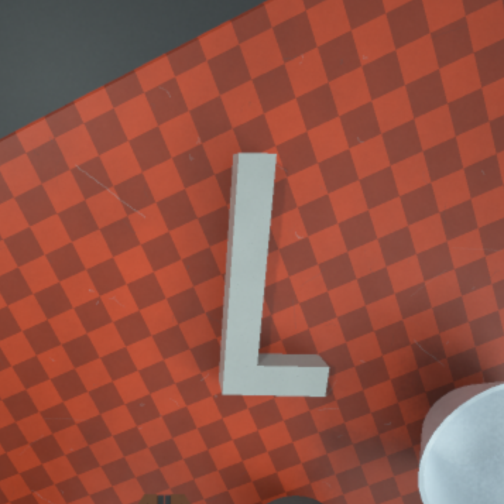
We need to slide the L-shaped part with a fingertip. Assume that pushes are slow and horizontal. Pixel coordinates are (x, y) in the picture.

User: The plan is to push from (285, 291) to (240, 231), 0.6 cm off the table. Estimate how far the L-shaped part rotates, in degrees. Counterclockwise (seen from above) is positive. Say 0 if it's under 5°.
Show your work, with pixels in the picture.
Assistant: In the picture, it goes mostly up.
The center of mass is at (254, 303).
The push's line passes right of the center of mass.
Pushing up, right of the center of mass, turns it counterclockwise.
Answer: 14
